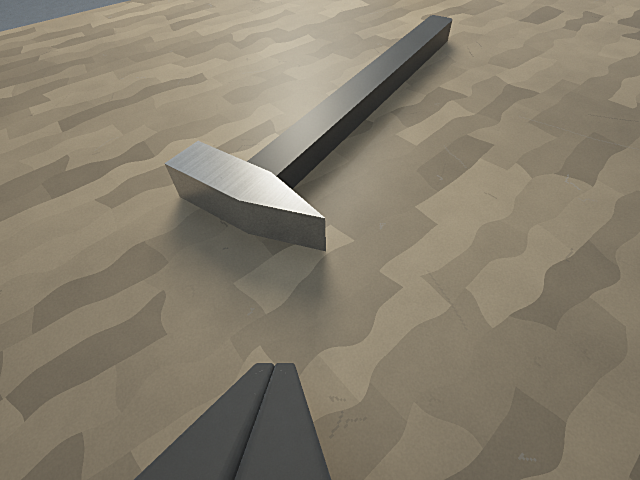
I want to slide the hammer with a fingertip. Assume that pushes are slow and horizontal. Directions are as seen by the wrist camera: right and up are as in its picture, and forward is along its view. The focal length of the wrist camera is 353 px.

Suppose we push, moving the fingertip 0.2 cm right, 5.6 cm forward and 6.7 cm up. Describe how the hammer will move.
It slides, and turns counterclockwise by about 20° (seen from above).
